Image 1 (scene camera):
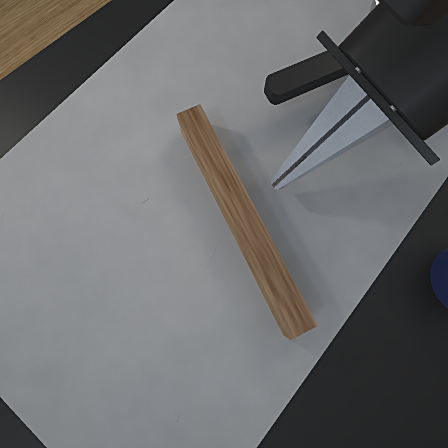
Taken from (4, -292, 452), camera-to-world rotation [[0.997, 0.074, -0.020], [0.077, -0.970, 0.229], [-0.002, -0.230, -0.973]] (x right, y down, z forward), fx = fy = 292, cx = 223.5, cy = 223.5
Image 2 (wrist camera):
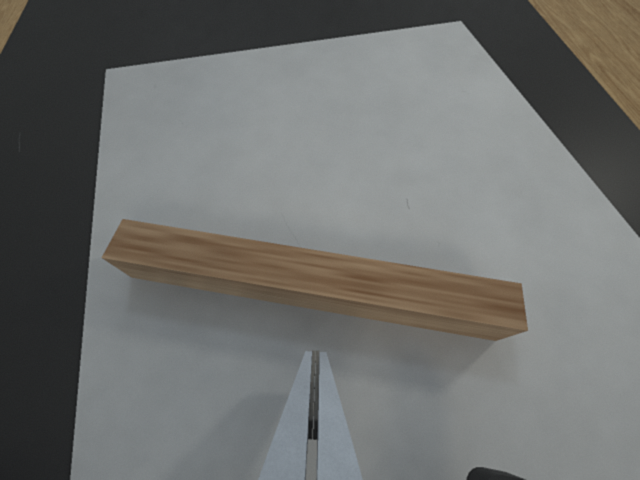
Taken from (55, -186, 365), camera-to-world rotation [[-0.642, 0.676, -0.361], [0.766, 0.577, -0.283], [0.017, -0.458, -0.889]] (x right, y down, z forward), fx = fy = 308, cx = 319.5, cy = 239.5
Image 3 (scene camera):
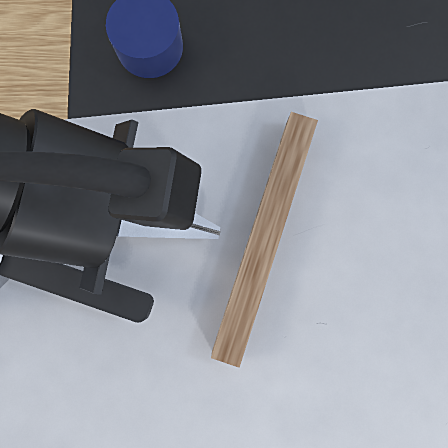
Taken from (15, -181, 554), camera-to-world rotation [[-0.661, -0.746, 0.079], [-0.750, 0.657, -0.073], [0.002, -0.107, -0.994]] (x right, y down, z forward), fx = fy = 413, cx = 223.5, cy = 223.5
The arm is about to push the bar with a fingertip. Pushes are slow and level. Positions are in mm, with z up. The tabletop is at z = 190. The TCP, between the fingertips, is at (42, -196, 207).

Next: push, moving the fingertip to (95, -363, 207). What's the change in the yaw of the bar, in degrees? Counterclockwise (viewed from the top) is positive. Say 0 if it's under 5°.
0

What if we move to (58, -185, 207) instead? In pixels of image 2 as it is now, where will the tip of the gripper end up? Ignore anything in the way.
(311, 404)
